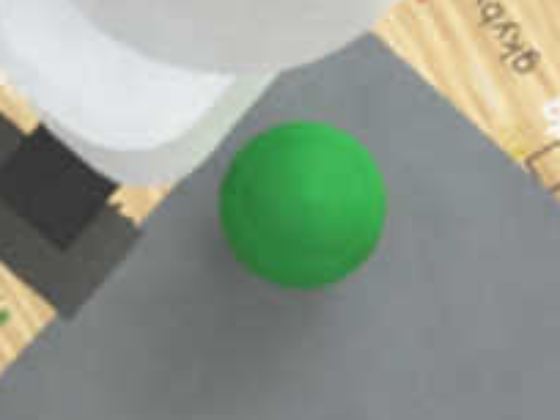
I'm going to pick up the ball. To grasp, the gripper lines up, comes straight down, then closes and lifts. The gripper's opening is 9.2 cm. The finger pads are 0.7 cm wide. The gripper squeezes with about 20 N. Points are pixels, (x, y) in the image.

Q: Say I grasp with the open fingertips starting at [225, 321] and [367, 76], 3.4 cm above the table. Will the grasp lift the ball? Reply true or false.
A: true
